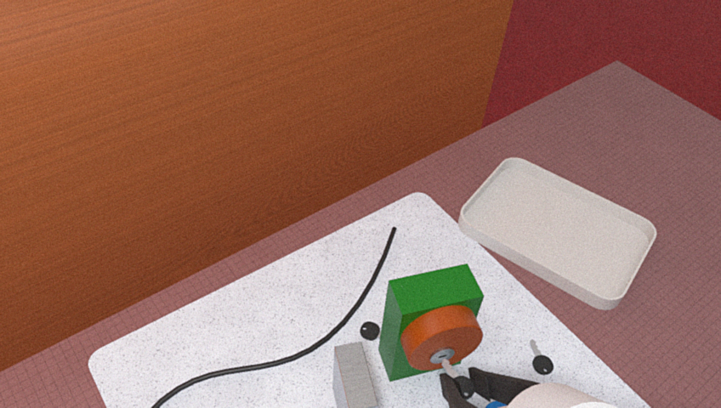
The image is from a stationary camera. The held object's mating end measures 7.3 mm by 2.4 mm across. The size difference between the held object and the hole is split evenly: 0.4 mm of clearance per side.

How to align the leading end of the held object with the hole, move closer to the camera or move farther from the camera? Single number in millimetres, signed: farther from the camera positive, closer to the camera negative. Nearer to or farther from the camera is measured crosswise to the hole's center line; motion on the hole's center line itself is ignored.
-0.1

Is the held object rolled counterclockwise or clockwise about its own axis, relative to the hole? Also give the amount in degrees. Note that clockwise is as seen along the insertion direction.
Can't tell exactly from this view: somewhere between 33 degrees clockwise and 24 degrees counterclockwise. I'd look again from closer, or from another side.

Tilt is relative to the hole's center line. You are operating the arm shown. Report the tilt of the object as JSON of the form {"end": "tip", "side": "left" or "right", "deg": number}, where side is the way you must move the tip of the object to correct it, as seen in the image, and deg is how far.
{"end": "tip", "side": "right", "deg": 9}

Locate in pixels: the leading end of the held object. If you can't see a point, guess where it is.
(443, 359)

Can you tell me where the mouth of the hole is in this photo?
(442, 356)

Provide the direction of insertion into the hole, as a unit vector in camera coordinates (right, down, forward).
[-0.29, -0.71, 0.64]

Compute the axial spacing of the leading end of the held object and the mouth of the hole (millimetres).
3.2 mm

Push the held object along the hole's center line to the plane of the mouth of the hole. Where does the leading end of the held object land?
(442, 356)

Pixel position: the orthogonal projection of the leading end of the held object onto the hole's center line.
(443, 359)

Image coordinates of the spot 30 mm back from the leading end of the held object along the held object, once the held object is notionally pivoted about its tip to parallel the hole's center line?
(456, 390)
